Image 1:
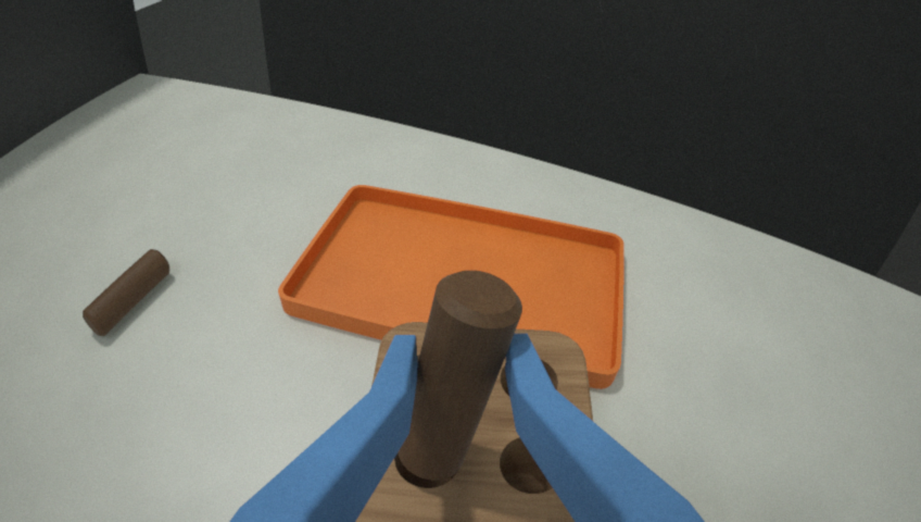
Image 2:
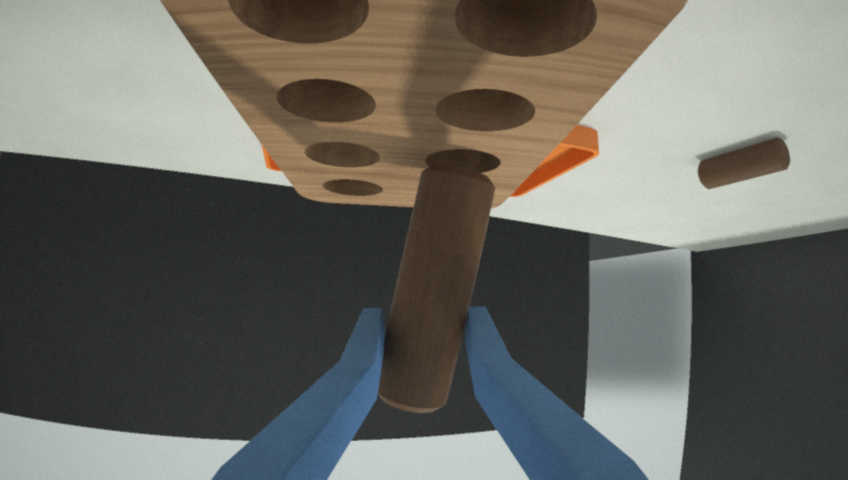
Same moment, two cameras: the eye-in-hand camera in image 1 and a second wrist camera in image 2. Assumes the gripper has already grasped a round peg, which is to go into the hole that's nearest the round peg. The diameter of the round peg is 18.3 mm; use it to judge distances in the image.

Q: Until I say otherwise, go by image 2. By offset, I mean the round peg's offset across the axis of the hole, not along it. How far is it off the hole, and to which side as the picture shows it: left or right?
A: 0.6 mm to the left

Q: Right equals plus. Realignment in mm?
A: 0.6 mm

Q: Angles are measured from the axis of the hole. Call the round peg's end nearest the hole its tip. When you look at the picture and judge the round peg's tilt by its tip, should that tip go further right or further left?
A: The tip should go further left.

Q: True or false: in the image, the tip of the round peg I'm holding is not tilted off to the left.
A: True

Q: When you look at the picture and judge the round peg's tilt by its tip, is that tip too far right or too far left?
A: The tip is too far right.

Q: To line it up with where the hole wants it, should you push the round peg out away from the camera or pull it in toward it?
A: Push out

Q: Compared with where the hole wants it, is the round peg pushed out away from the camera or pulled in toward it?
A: Pulled in

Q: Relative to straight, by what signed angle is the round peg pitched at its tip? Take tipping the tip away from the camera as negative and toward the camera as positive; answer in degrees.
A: +9°
